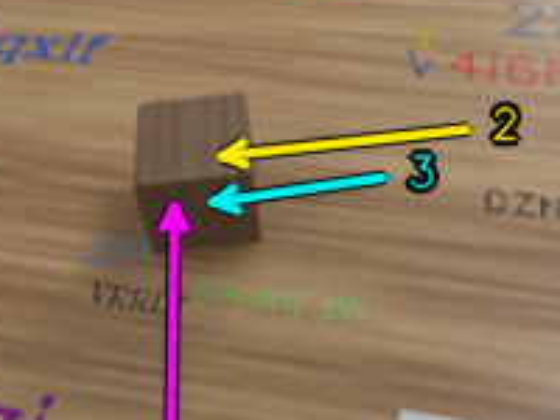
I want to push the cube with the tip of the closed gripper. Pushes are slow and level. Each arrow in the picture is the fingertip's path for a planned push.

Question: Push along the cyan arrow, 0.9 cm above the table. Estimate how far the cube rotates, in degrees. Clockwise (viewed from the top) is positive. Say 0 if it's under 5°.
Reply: 28
